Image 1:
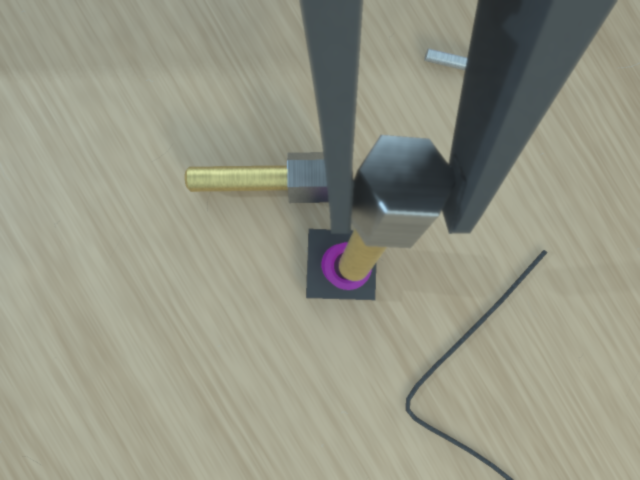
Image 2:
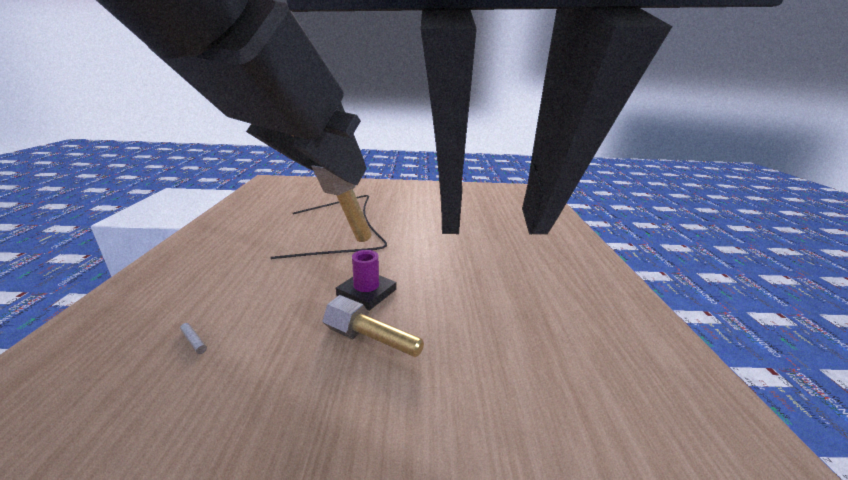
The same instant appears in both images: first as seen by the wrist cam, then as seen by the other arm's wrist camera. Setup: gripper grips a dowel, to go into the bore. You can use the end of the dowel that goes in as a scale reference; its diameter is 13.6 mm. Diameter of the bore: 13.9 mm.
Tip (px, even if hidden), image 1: [353, 267]
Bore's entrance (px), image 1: [348, 266]
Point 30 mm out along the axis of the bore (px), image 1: [357, 268]
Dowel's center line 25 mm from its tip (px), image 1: [365, 246]
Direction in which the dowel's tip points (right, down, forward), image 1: [-0.12, 0.38, 0.92]
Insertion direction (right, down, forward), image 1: [-0.05, 0.03, 1.00]
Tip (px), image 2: [364, 237]
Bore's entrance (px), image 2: [365, 256]
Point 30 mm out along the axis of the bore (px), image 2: [363, 224]
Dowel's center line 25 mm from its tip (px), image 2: [354, 215]
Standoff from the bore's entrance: 17.6 mm
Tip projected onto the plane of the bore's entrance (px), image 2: [365, 256]
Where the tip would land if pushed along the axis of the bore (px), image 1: [348, 266]

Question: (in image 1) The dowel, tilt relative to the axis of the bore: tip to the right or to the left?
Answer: Left

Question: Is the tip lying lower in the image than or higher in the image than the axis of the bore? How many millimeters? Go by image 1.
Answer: 0.1 mm lower

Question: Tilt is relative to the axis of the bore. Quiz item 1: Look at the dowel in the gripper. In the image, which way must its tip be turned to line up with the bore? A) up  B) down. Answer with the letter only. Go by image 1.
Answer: A

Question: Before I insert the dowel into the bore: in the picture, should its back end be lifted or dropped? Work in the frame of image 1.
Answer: Dropped

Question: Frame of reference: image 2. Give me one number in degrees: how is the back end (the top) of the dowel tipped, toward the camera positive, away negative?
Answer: +14°
